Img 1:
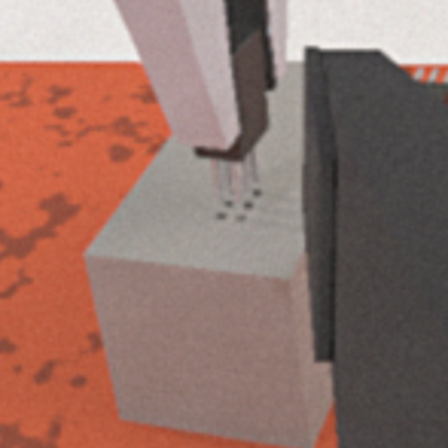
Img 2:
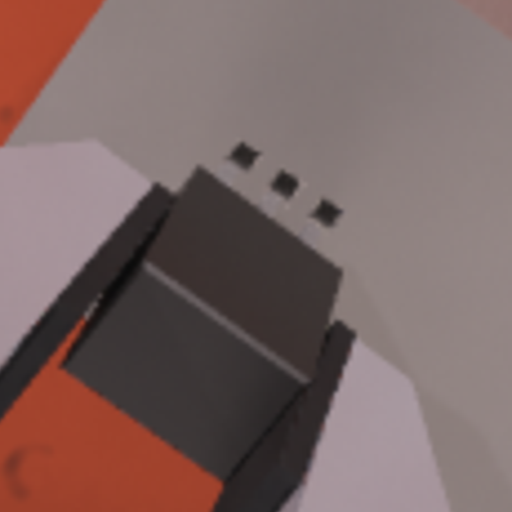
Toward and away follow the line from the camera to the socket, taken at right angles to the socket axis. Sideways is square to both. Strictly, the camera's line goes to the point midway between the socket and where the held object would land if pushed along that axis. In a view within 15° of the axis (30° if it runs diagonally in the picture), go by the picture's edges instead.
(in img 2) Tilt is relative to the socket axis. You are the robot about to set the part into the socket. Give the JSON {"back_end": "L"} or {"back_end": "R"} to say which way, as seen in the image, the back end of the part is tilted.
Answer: {"back_end": "R"}

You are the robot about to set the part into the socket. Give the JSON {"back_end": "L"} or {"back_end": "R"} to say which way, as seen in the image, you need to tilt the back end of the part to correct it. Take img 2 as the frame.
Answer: {"back_end": "L"}

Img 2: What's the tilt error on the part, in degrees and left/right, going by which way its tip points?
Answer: 2.2° left
